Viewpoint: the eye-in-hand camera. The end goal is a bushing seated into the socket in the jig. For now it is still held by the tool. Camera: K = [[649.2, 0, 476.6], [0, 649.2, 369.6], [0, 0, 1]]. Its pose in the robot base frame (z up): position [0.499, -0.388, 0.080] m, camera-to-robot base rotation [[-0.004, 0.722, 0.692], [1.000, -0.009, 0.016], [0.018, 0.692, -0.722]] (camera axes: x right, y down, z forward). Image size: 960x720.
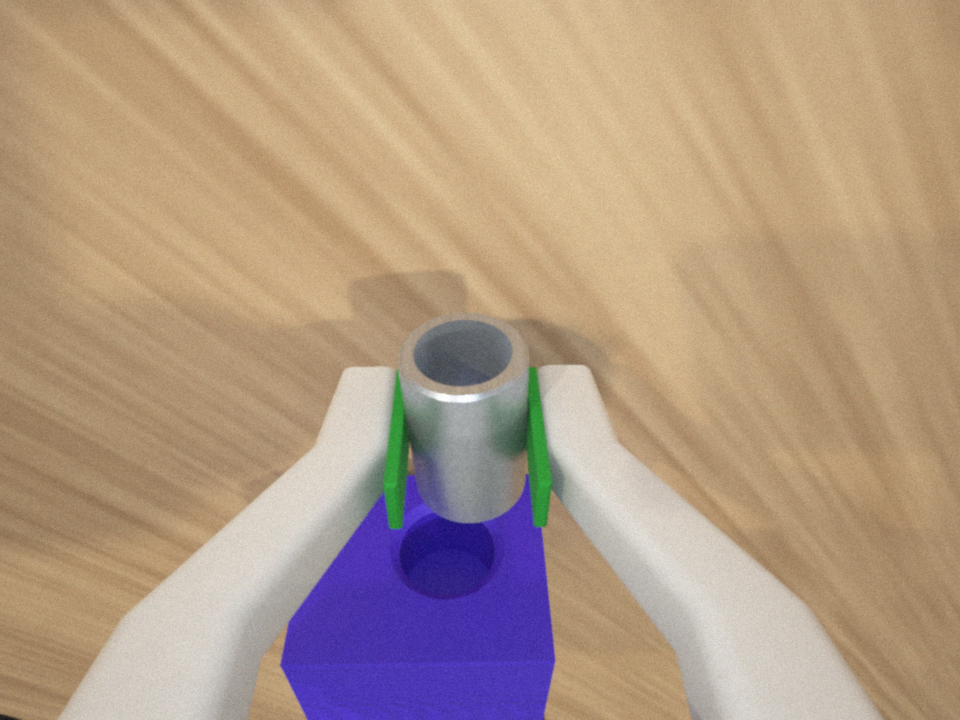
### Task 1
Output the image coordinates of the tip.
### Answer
(470, 476)
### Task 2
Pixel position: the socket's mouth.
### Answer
(446, 545)
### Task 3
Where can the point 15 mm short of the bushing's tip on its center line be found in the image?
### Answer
(467, 419)
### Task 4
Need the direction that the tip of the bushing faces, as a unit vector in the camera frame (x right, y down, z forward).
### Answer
[0.03, 0.72, 0.69]
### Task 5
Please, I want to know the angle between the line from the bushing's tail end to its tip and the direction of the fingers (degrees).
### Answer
87
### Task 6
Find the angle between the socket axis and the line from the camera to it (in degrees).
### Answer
31
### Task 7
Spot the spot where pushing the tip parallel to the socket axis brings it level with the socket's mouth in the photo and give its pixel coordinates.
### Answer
(471, 548)
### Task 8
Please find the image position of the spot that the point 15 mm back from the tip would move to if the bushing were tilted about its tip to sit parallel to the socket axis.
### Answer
(470, 419)
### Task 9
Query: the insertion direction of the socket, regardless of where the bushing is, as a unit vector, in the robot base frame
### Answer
[1.00, 0.00, 0.00]
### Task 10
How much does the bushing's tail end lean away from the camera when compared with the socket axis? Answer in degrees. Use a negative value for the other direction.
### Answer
0
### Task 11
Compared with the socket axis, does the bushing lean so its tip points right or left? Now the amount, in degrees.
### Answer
2° right
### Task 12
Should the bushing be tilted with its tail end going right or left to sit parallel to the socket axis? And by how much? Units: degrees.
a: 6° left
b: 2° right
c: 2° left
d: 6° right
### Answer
b
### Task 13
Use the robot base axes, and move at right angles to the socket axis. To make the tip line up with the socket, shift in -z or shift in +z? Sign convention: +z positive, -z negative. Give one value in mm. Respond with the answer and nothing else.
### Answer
-0.6
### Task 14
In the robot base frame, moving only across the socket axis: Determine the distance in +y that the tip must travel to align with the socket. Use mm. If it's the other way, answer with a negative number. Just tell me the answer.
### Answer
-4.9
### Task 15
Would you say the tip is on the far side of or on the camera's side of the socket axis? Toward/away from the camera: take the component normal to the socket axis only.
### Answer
Camera's side
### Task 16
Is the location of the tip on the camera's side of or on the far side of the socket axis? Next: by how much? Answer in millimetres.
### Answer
0.7 mm to the camera's side
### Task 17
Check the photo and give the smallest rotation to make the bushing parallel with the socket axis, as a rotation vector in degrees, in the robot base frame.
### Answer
[0, 0, -2]
